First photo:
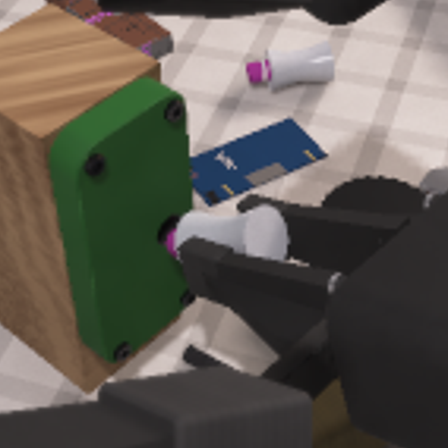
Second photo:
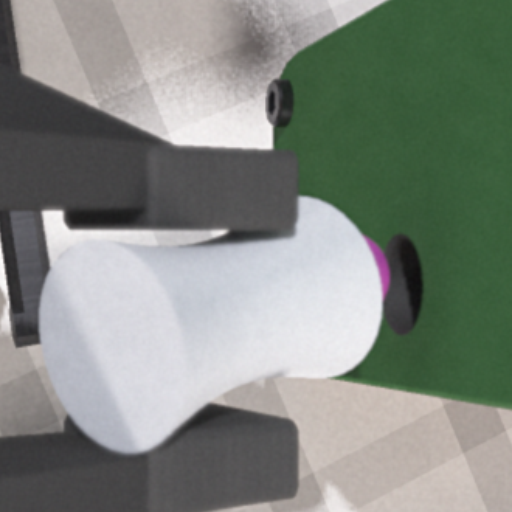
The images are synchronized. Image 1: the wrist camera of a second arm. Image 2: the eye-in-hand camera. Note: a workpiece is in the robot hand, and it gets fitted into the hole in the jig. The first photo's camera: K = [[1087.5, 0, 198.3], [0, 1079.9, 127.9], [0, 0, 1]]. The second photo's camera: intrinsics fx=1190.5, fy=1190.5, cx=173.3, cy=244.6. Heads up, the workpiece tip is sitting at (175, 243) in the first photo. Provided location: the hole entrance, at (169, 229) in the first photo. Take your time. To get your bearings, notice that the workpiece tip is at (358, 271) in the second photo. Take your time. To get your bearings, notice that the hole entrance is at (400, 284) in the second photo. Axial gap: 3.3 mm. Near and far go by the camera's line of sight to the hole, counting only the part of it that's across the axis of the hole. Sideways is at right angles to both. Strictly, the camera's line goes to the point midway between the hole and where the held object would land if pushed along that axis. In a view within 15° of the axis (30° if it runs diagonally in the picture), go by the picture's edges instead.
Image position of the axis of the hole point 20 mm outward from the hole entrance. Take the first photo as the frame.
(225, 266)

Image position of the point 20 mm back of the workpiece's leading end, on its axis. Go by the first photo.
(232, 240)

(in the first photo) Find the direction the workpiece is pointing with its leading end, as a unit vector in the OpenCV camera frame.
[-0.72, 0.11, 0.68]

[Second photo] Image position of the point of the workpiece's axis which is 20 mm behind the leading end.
(210, 316)

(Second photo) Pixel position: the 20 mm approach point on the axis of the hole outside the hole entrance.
(188, 287)

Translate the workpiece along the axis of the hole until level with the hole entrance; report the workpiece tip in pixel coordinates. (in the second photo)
(391, 271)

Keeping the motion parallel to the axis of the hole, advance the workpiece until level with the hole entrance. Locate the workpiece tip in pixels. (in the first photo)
(166, 237)

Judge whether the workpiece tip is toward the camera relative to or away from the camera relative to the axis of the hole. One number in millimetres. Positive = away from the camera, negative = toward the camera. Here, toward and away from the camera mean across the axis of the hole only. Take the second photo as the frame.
+1.9

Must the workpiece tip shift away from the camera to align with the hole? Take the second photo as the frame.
No

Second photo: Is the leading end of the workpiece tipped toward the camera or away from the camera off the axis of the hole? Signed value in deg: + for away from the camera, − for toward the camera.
+30

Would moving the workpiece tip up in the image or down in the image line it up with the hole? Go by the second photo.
Down

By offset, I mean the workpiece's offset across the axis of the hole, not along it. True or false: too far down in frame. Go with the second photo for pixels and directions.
False

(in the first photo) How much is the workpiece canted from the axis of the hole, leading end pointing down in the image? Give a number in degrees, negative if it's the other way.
+25

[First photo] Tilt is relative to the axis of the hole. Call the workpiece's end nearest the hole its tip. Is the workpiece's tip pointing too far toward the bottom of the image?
Yes
